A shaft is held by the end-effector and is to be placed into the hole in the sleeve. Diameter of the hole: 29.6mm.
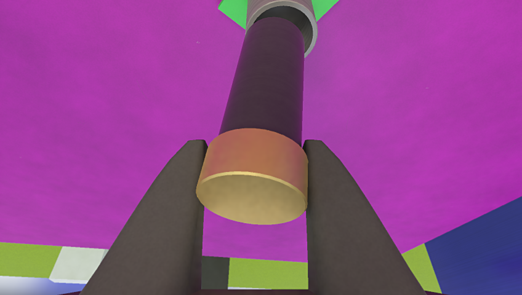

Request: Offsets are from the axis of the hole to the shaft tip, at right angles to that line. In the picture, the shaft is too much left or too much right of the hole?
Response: Too much left

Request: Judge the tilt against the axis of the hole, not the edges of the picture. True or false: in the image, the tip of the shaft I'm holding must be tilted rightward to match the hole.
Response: False

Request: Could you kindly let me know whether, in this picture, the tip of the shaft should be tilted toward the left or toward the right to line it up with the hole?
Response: The tip should be tilted toward the left.

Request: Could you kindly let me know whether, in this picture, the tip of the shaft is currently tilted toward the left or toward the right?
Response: The tip is tilted toward the right.

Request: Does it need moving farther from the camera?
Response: Yes.

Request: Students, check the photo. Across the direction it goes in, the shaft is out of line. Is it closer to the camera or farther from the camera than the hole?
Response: Closer

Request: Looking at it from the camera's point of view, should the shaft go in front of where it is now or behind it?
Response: behind
